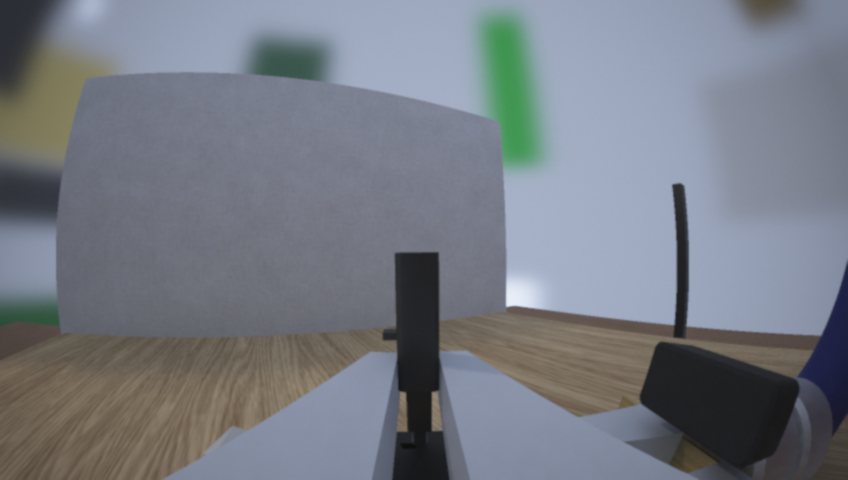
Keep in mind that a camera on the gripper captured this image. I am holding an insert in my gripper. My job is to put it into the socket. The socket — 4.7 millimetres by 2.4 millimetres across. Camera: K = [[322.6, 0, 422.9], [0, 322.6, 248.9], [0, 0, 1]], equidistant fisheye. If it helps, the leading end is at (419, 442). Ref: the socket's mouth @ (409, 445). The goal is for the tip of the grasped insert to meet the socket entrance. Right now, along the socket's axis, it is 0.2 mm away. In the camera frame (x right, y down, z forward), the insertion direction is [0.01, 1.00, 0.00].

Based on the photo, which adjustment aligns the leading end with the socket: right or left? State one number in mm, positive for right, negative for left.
-2.8

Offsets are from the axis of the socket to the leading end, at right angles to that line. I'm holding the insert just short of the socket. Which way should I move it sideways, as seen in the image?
Left.

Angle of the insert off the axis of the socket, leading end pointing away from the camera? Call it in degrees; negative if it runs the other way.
+1

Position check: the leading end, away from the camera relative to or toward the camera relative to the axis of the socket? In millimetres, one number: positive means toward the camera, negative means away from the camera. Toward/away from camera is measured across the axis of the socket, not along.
-1.1

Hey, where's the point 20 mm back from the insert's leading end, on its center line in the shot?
(418, 374)

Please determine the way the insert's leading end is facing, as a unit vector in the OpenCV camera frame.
[0.01, 1.00, 0.02]

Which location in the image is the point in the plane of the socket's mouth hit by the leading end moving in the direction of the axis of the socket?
(419, 443)
